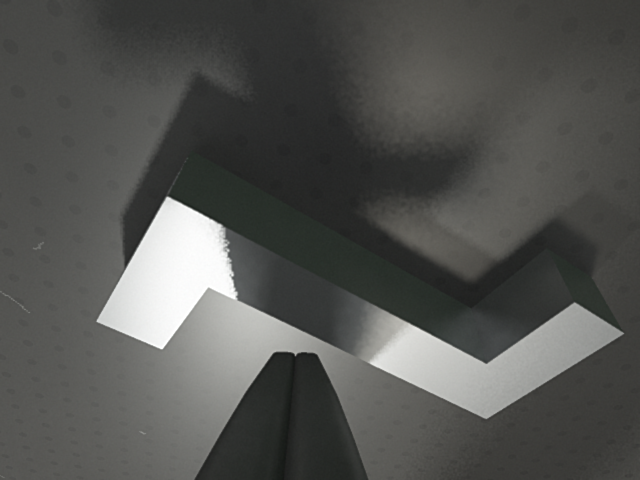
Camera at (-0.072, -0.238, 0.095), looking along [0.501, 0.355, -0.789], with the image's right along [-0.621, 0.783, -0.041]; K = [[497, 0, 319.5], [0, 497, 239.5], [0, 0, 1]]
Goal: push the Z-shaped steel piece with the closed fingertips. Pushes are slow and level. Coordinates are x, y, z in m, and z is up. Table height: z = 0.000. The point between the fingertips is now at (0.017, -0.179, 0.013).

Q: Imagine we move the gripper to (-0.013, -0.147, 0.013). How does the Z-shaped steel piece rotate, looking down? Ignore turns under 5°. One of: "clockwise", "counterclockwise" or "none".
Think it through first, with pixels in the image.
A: The push goes from (296, 366) to (466, 364).
In the image, it goes mostly right.
The center of mass is at (354, 298). Projected to the push's height, it's at (354, 308).
The push's line passes below the center of mass.
Pushing right, below the center of mass, turns it counterclockwise.
Answer: counterclockwise
